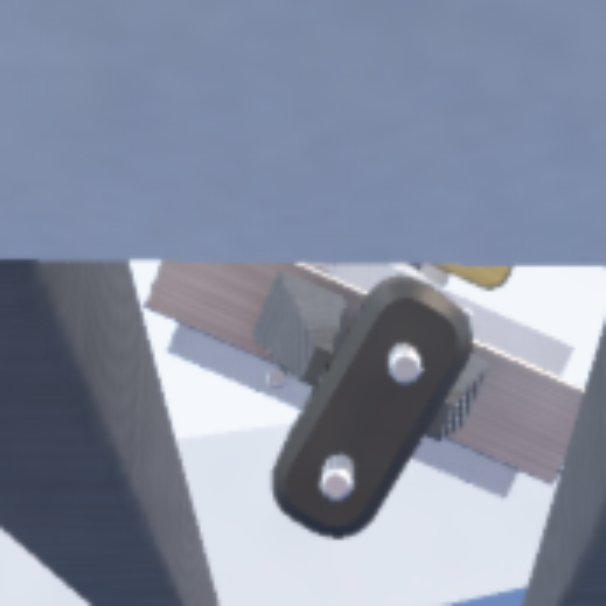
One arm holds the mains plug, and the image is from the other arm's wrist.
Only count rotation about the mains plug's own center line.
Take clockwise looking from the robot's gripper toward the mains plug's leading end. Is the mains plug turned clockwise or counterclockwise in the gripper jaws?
Counterclockwise
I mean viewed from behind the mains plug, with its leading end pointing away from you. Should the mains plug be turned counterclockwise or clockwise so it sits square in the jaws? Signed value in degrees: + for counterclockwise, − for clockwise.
-7
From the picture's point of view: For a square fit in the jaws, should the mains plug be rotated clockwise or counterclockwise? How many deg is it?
7 degrees counterclockwise
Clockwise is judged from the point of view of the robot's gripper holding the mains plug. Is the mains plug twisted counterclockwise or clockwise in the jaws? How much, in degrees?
7 degrees counterclockwise
